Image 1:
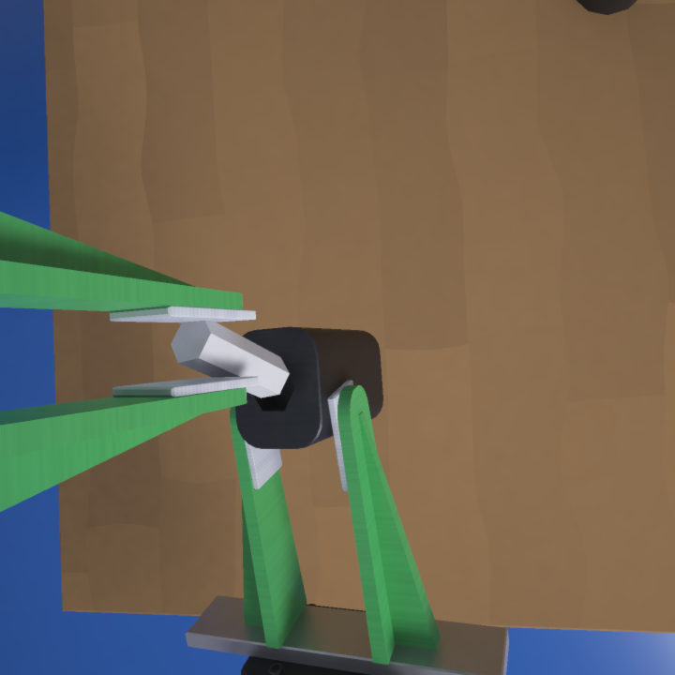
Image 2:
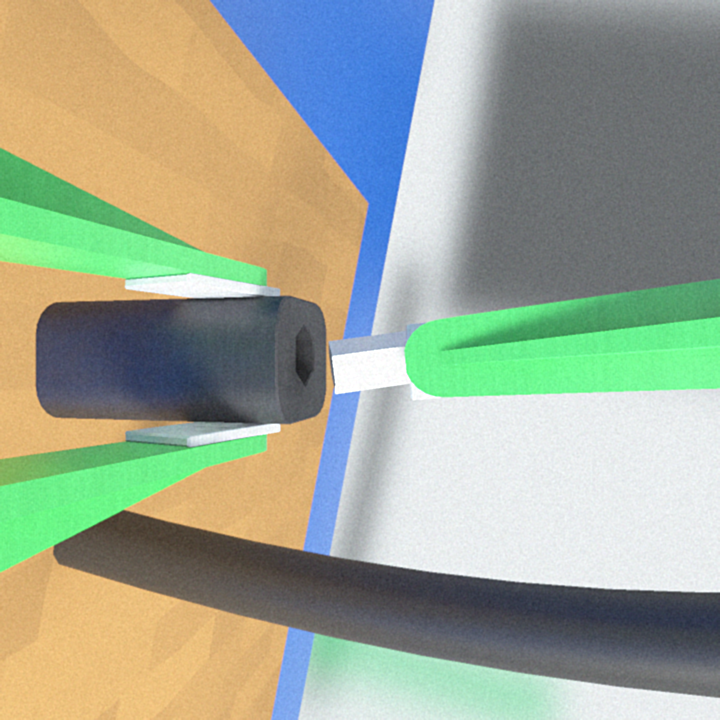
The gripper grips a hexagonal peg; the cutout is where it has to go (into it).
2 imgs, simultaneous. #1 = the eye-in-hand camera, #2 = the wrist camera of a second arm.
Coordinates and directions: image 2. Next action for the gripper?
Swing the hexagonal peg's tail end 8° toward the bottom of the picture and 20° to the near side, pivoting on its tip. Twist it 7° clockwise, as seen from its tail end. Move the hexagonal peg 3 mm toward the top of the picture and 3 mm to the near side. Then slide it straight in.
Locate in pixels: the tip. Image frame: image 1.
[270, 377]
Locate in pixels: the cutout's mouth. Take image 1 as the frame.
[271, 388]
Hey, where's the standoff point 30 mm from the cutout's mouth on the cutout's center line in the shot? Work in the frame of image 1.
[211, 399]
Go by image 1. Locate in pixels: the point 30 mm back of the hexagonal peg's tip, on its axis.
[195, 341]
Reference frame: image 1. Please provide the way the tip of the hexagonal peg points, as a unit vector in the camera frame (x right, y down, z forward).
[0.49, 0.34, 0.80]
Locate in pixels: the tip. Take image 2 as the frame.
[332, 367]
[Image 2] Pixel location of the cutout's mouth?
[305, 354]
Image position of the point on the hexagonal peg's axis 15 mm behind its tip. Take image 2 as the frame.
[394, 358]
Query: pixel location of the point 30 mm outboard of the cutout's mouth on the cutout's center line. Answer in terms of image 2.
[435, 354]
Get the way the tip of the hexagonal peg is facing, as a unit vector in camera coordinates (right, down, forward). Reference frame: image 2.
[-0.98, 0.14, -0.12]
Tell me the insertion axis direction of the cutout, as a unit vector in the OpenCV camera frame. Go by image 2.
[-0.97, 0.00, 0.24]
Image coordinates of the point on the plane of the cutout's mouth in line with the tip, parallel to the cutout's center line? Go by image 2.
[310, 367]
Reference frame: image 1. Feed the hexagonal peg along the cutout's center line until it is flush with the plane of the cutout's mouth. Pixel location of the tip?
[279, 376]
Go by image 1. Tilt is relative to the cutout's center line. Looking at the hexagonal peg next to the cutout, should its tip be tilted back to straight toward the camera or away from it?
Its tip should be tilted back away from the camera.
